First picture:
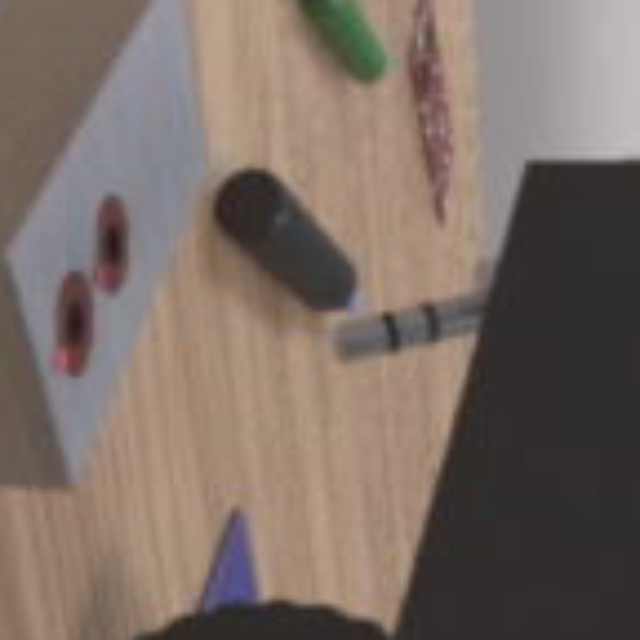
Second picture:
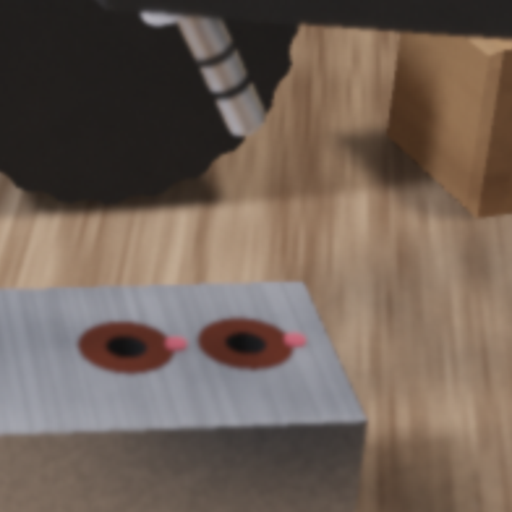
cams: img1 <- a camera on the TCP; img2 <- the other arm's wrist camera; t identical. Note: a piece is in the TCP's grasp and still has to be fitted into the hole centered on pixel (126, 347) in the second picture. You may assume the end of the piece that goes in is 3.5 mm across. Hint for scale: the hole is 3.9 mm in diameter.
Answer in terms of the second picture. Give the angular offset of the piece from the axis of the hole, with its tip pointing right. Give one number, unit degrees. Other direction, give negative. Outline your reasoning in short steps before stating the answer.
Tip at (250, 127)
10 mm back along its center line: (206, 35)
If it were straight, that would be at (261, 26)
The difference has a component of 53.6 px left
At about 11.33 px/mm, that's 53.6 / 11.33 = 4.7 mm
Its back end leans asin(4.7 / 10) = 28° that way, so its tip points right
Answer: 28

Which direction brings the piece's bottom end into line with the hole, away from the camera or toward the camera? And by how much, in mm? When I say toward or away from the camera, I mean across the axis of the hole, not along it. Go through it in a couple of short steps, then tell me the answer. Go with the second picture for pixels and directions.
The second picture: tip at (250, 127), hole at (126, 347)
The first picture: tip at (333, 345), hole at (112, 244)
Let g be the gap along the axis, d the offset away from the second picture's camera, and s the offset to the right in the second picture
s ≈ 9.6 mm
In the second picture it looks 20.5 mm out along the axis: 0.85 g + 0.53 d - 0.02 s = 20.5
In the first picture it looks 7.9 mm across the axis (down is positive): 0.92 d + 0.39 s = 7.9
Solving: g = 21.5 mm, d = 4.5 mm
Answer: Toward, 4.5 mm
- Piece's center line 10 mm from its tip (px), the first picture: (448, 318)
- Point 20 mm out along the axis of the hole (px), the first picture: (332, 248)
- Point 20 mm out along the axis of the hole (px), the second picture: (140, 156)
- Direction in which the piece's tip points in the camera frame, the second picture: [0.42, 0.82, 0.38]
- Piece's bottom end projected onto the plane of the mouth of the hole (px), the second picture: (230, 331)
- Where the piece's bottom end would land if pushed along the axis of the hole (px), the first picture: (83, 337)
